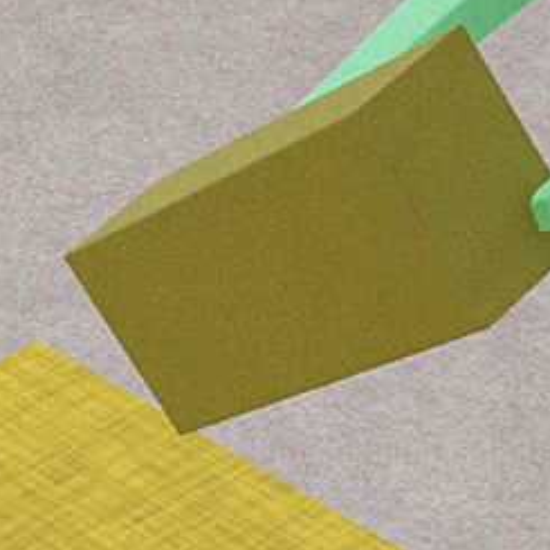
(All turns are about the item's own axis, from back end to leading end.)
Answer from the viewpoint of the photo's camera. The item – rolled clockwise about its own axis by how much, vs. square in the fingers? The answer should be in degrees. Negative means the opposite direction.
-11.6
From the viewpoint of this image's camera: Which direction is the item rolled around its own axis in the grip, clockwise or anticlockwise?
Anticlockwise
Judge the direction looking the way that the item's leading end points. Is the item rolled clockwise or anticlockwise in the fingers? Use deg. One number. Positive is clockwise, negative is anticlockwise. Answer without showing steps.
+11.6
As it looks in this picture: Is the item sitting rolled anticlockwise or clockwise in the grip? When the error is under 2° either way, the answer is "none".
Anticlockwise
